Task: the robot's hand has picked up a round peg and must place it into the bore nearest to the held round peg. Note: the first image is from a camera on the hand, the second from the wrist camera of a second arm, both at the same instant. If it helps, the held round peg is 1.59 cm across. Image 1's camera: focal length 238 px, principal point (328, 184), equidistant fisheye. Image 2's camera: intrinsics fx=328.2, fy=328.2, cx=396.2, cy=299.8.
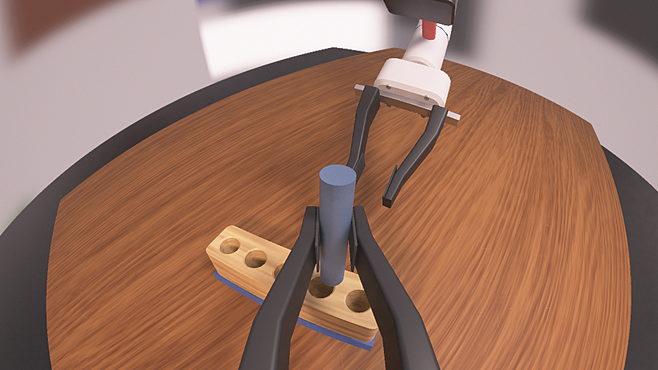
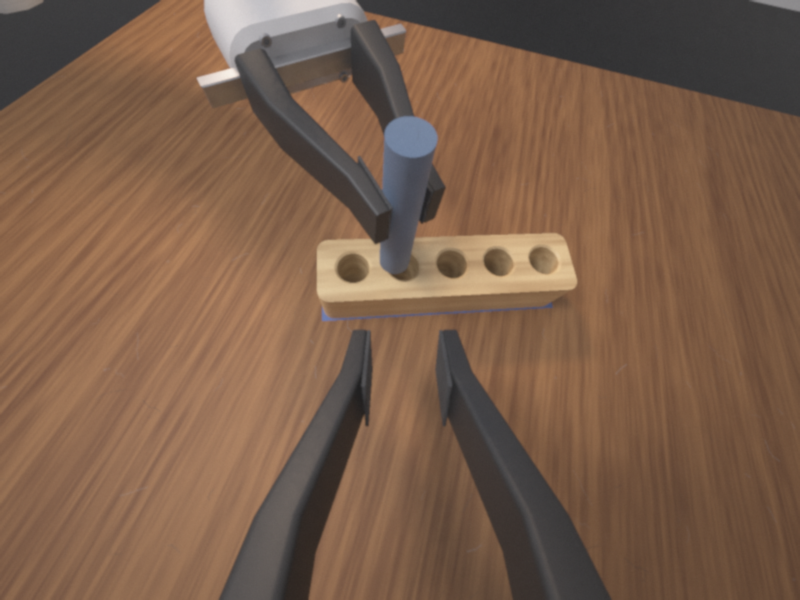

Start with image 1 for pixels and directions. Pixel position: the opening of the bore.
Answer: (320, 286)
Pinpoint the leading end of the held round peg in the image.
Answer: (331, 276)
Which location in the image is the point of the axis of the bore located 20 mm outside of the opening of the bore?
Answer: (320, 271)
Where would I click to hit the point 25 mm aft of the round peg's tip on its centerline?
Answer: (333, 254)
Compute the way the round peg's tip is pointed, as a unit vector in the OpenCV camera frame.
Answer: [-0.02, 0.80, 0.60]
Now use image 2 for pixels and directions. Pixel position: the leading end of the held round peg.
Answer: (394, 260)
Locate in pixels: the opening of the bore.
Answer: (403, 265)
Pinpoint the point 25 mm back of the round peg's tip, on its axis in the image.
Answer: (397, 235)
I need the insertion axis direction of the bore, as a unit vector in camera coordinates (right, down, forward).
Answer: [-0.09, 0.33, 0.94]
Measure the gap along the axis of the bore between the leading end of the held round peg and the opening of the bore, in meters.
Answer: 0.0136
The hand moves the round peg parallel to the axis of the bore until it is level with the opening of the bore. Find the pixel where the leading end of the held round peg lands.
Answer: (392, 271)
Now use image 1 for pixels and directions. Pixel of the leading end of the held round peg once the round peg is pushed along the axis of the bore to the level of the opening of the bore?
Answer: (331, 285)
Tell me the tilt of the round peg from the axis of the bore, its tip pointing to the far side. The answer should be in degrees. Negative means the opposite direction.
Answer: 1
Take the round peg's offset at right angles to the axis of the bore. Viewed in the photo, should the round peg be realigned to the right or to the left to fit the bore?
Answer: Left
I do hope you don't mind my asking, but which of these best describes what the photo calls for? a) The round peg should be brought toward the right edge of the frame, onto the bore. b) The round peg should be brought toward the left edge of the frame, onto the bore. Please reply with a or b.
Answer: b
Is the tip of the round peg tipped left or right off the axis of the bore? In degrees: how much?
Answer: 1° left
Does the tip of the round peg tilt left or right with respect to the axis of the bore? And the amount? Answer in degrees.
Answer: 1° left
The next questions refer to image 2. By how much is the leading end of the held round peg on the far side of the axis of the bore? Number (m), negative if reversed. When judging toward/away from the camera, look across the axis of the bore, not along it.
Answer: -0.0053
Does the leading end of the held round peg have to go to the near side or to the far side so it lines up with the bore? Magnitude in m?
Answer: 0.0053 m to the far side
